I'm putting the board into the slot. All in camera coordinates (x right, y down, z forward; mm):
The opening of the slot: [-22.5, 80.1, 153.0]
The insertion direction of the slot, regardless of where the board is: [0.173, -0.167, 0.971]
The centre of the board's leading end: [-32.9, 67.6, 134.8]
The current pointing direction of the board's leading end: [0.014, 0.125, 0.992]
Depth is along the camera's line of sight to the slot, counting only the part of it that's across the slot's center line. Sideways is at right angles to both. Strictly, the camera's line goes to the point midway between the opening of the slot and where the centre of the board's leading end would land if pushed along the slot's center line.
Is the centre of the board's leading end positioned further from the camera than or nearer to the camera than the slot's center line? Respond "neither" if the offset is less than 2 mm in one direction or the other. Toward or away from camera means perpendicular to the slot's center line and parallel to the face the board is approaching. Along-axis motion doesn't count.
Nearer

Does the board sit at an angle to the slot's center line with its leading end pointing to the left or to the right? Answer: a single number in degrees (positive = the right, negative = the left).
0

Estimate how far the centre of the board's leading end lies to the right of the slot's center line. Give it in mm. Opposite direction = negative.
-13.6

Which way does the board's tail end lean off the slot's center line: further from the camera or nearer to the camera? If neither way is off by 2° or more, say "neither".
Nearer
